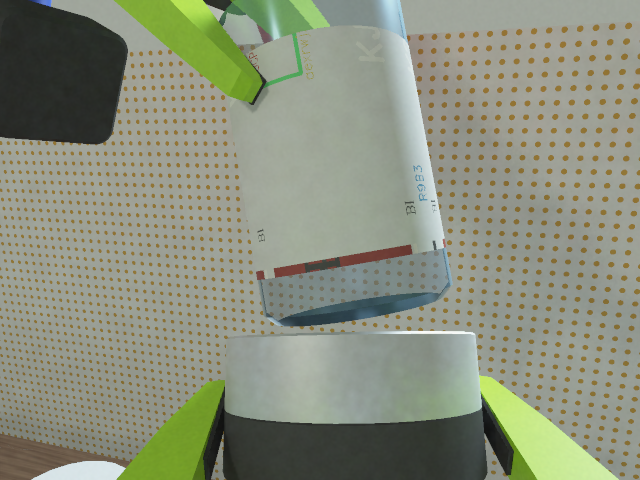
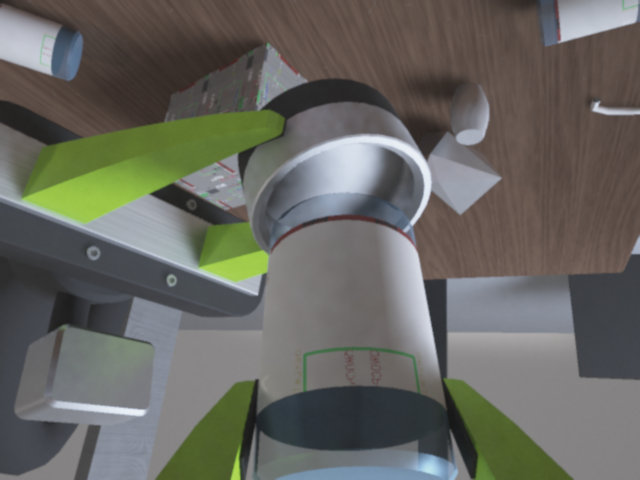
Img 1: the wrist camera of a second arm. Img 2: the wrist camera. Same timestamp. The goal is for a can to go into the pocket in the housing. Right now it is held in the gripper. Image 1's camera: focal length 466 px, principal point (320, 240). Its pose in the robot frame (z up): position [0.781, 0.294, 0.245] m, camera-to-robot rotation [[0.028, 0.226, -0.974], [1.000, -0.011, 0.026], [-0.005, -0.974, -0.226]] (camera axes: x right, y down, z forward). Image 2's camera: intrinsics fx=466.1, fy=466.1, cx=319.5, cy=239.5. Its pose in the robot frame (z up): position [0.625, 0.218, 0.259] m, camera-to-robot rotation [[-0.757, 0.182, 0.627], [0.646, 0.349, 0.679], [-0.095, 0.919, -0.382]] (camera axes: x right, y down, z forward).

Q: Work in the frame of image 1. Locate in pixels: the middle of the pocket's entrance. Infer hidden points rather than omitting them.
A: (349, 335)
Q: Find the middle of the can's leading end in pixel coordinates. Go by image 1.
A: (358, 308)
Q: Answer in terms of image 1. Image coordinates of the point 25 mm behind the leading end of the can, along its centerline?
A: (336, 182)
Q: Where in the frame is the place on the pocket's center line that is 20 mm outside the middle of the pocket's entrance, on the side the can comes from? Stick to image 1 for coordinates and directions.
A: (346, 238)
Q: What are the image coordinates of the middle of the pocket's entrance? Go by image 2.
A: (343, 211)
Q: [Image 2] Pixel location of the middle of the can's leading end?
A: (341, 237)
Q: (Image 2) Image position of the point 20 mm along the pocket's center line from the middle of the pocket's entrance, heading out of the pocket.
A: (367, 272)
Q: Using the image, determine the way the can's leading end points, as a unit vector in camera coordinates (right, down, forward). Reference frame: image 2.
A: [-0.01, -0.77, 0.64]
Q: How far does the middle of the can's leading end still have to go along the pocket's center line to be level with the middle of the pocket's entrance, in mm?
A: 5.1 mm
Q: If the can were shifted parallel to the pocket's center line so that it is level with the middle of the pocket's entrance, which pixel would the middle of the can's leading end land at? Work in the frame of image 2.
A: (335, 223)
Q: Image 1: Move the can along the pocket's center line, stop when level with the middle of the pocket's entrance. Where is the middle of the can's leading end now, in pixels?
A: (359, 335)
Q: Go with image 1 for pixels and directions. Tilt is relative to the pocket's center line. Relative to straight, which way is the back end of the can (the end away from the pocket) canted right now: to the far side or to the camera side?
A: Camera side
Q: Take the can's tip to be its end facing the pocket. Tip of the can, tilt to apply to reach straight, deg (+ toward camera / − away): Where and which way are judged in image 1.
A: 11°
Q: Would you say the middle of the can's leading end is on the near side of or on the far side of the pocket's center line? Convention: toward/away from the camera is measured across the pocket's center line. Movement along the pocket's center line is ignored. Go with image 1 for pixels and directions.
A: Near side
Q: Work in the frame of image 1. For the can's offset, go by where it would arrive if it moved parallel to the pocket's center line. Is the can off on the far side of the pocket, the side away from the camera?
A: No
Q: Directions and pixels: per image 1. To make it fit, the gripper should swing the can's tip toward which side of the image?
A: Left
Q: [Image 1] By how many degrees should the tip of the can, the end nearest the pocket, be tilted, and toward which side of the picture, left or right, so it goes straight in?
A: 8° to the left
